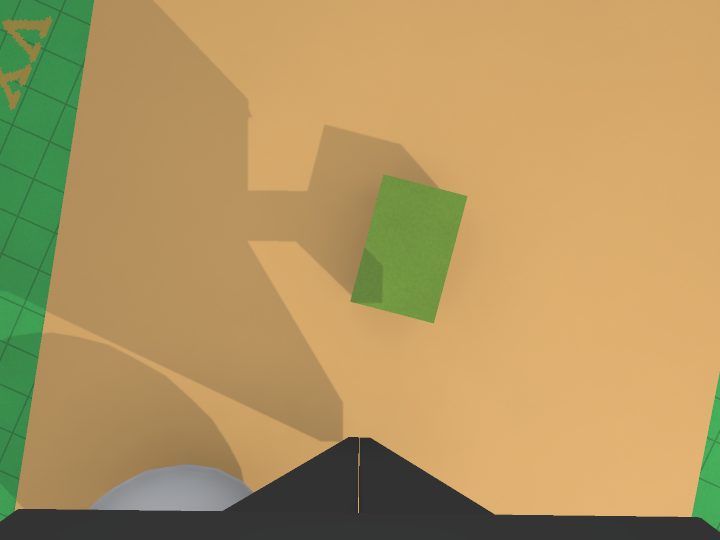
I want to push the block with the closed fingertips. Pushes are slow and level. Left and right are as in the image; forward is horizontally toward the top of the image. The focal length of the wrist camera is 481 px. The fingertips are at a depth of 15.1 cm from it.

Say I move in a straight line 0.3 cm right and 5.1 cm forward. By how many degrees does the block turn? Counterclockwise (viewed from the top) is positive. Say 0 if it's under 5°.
-8

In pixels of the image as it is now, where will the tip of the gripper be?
(369, 293)

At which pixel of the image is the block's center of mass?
(405, 249)

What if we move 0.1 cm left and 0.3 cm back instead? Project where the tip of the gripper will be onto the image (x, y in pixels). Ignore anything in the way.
(355, 466)

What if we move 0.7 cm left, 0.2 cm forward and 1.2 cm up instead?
(333, 468)

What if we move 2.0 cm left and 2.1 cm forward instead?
(296, 388)
